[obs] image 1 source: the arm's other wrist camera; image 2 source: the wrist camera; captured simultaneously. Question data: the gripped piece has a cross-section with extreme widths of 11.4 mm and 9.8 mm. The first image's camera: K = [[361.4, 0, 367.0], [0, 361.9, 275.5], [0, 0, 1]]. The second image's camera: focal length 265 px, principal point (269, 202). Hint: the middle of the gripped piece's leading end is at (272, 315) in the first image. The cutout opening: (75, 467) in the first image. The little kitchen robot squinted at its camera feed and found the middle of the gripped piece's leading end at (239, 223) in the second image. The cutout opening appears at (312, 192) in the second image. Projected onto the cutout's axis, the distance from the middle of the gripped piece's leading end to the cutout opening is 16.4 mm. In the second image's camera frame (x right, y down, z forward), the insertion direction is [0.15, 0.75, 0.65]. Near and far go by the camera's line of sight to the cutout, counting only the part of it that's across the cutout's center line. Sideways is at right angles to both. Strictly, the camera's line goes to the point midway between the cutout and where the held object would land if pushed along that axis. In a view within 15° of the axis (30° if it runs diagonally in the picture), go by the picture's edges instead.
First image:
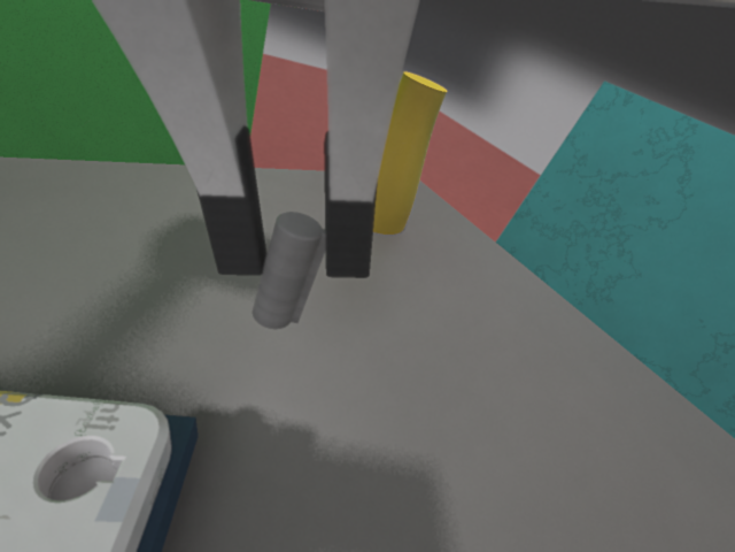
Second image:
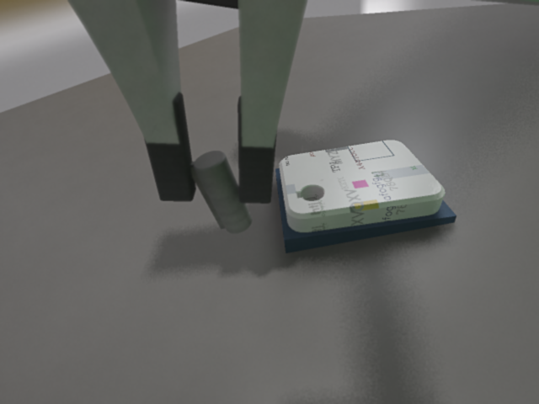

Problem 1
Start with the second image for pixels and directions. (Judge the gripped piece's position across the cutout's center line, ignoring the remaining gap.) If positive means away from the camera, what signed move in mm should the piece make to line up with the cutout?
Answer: +30.5 mm
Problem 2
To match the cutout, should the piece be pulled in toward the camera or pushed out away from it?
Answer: Pushed out
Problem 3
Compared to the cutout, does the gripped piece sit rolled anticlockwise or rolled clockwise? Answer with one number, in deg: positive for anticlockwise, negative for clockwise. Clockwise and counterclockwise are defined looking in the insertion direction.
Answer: -1.0
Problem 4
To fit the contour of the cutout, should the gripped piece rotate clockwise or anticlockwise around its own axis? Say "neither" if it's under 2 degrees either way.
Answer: neither
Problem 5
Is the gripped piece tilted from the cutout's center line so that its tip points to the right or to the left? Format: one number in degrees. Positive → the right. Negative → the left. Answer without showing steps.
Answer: 5.8
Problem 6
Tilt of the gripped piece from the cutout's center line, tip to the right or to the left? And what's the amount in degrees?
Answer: right, 5.8 degrees
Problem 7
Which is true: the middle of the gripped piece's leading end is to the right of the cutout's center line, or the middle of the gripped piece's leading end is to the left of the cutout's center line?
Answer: left
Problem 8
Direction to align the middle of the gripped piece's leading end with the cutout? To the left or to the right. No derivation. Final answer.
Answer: right
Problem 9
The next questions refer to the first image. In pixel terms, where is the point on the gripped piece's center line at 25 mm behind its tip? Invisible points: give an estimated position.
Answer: (297, 233)
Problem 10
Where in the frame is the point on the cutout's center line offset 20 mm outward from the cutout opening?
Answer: (48, 410)
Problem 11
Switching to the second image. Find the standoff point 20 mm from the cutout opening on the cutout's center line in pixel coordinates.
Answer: (310, 156)
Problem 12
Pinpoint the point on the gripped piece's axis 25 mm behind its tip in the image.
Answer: (211, 166)
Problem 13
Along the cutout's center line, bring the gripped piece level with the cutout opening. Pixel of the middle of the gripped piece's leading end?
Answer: (248, 253)
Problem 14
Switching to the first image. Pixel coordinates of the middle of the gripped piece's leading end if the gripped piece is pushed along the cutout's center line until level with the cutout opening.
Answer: (265, 356)
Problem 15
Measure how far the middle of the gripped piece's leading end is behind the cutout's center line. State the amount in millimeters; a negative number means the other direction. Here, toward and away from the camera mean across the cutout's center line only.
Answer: 18.9
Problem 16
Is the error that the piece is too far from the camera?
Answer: Yes
